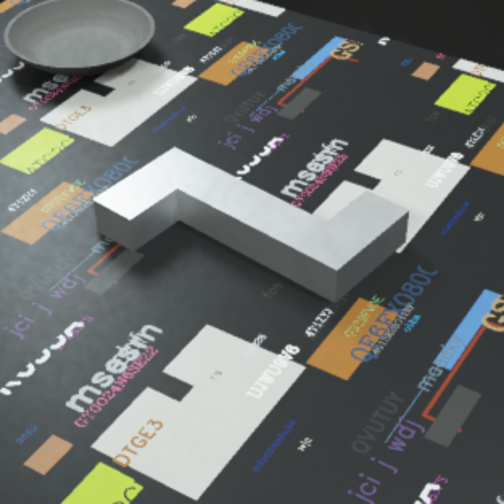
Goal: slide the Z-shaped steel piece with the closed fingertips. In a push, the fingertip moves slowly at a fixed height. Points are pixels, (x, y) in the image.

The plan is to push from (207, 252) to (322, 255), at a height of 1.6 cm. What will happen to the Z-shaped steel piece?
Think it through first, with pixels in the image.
In the image, it goes mostly right.
The center of mass is at (250, 220). Projected to the push's height, it's at (250, 215).
The push's line passes below the center of mass.
Pushing right, below the center of mass, turns it counterclockwise.
Answer: It slides, and turns counterclockwise by about 10° (seen from above).
